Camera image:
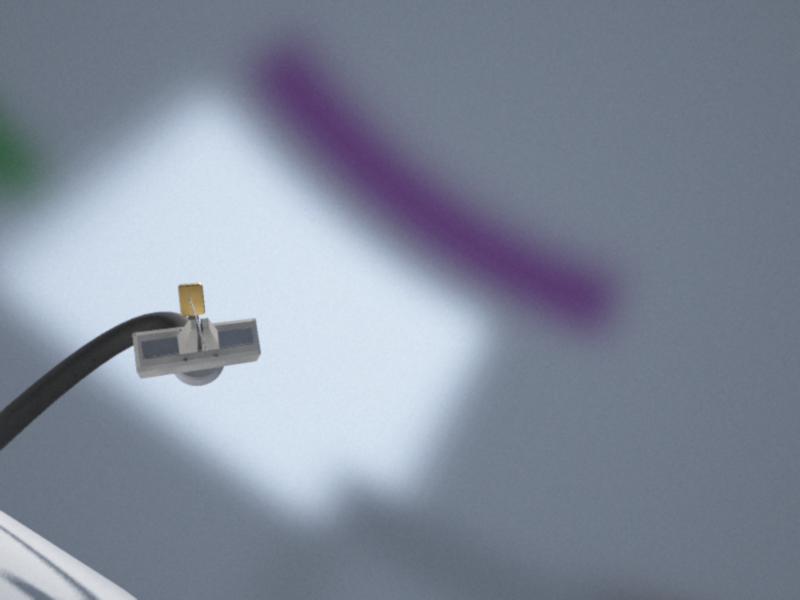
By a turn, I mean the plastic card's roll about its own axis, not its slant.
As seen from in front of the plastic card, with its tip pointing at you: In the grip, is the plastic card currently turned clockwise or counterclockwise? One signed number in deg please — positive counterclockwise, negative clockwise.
+10.0
